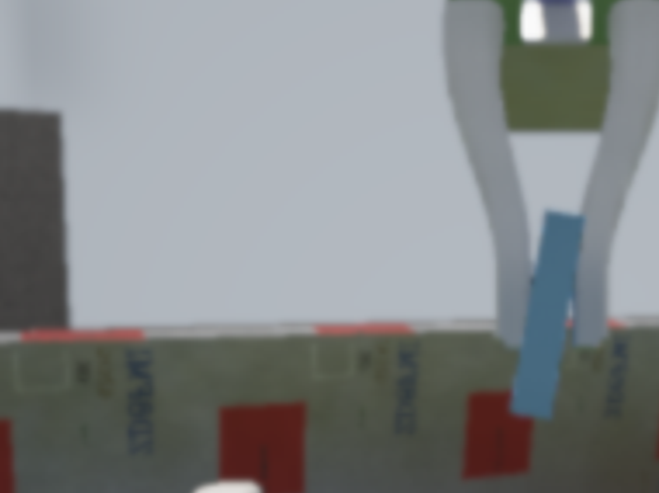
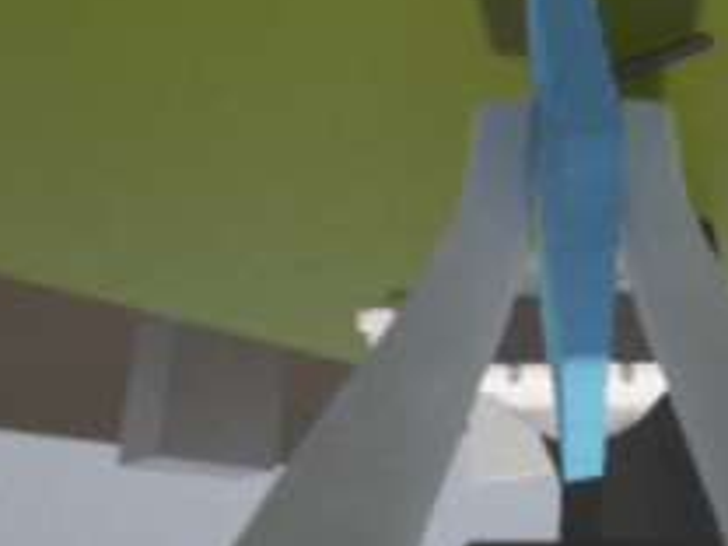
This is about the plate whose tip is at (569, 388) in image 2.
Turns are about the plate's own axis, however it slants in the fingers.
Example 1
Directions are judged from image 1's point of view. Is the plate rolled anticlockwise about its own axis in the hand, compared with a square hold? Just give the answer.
No
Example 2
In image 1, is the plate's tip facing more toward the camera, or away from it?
Toward
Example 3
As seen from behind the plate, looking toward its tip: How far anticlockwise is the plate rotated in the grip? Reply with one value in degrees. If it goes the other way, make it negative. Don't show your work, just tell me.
9.0
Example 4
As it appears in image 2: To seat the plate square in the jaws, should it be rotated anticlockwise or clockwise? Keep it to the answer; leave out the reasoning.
Clockwise
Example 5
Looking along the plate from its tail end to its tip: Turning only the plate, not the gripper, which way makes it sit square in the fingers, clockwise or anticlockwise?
Clockwise
